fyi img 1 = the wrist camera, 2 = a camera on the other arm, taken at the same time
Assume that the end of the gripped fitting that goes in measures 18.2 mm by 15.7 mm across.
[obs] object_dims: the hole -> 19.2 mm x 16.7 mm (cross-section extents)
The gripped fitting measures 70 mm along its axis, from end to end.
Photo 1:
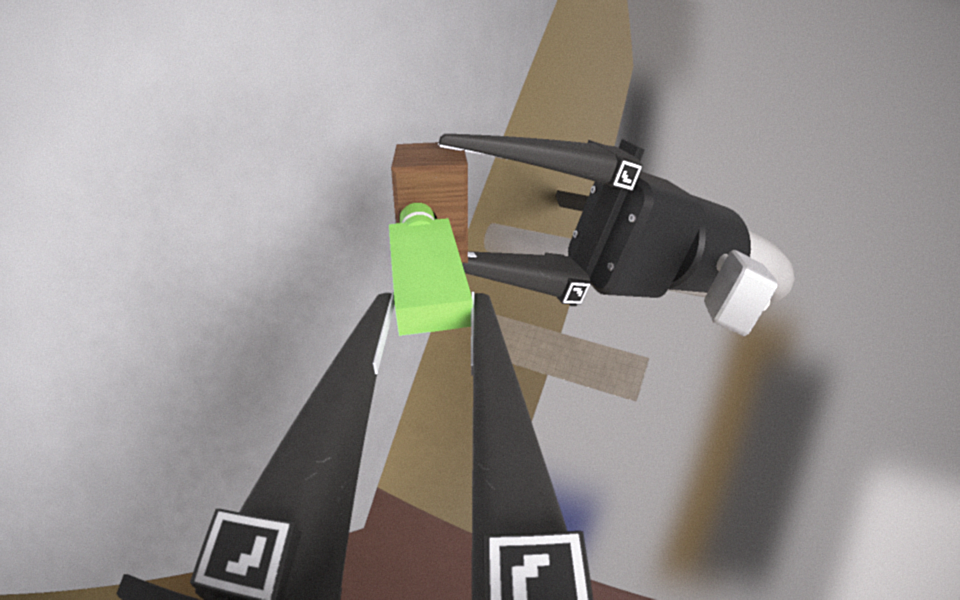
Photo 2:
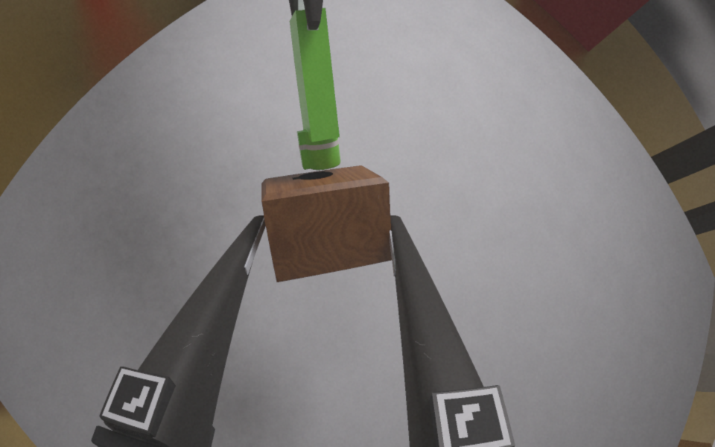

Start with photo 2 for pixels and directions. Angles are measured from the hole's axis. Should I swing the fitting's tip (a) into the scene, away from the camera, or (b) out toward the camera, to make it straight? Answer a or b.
b
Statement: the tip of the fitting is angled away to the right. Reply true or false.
true
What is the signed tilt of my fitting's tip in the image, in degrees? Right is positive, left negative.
2°
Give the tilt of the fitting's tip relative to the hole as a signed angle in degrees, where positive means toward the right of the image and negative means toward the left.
+2°
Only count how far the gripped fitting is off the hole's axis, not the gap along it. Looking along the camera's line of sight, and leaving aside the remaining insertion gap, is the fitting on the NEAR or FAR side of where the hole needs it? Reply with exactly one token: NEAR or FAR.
FAR
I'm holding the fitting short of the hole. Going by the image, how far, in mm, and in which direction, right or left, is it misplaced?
4.7 mm, right
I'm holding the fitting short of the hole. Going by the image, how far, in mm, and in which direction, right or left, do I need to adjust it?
4.7 mm, left
